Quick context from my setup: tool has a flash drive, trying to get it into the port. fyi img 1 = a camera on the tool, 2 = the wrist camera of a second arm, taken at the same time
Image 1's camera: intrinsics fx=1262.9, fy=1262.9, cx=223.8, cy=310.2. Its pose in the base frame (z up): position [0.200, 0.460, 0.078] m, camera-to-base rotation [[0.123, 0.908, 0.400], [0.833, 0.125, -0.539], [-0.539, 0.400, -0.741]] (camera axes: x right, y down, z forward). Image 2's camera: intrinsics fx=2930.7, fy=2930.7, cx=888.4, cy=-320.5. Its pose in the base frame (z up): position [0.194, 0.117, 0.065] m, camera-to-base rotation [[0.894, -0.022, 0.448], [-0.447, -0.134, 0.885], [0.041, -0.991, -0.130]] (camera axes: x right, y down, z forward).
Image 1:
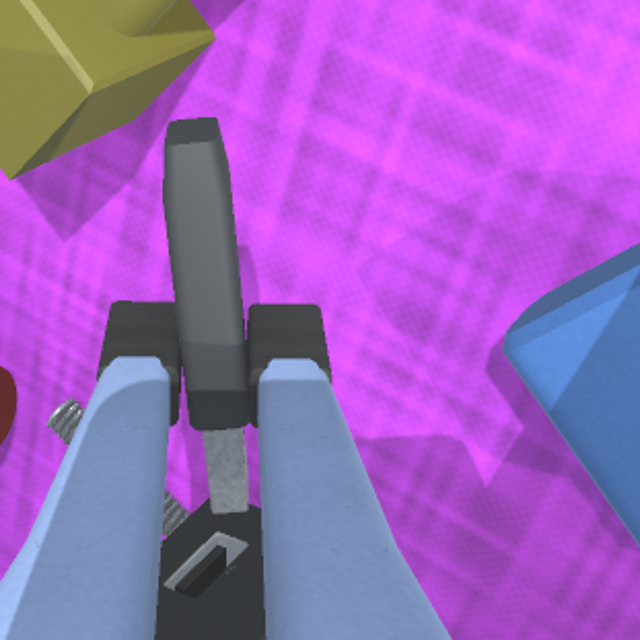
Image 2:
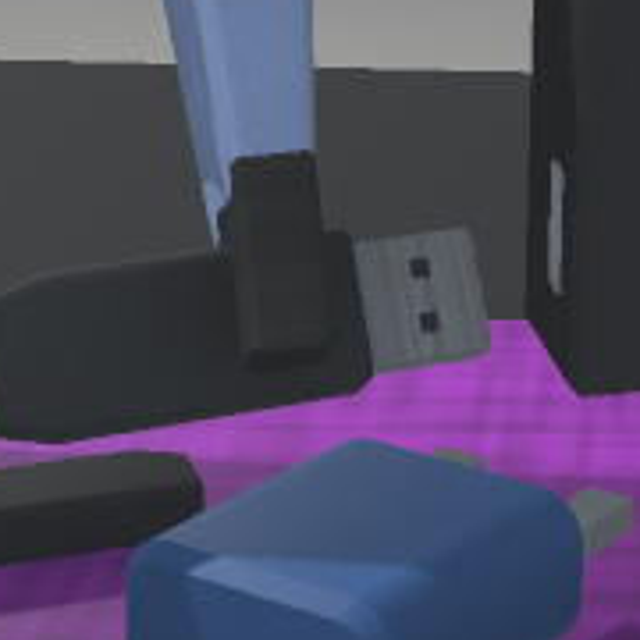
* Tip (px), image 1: x=230, y=488
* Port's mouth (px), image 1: x=206, y=564
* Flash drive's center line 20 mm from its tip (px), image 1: x=214, y=344
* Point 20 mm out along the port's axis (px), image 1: x=203, y=430
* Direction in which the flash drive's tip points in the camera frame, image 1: [0.10, 0.92, 0.37]
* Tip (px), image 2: x=475, y=292
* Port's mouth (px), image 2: x=555, y=226
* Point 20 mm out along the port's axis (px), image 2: x=349, y=239
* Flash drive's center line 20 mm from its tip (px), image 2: x=271, y=324
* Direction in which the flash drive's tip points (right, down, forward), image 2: [0.90, -0.06, 0.44]
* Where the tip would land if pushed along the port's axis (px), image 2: x=554, y=286
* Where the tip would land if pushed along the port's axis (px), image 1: x=231, y=537
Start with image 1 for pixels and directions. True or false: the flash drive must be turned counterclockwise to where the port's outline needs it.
False
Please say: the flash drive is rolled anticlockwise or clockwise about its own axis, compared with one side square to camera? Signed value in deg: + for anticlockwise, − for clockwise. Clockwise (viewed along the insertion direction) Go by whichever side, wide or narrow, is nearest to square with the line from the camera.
-3
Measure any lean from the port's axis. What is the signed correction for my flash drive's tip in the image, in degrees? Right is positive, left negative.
-5°
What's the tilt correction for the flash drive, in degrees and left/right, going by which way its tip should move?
5° left
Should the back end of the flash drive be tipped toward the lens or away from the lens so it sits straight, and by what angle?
Toward the lens, 6°
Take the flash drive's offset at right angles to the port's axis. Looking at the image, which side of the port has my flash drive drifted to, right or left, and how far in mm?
Right, 3.2 mm
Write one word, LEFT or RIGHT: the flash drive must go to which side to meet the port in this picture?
LEFT
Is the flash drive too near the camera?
No
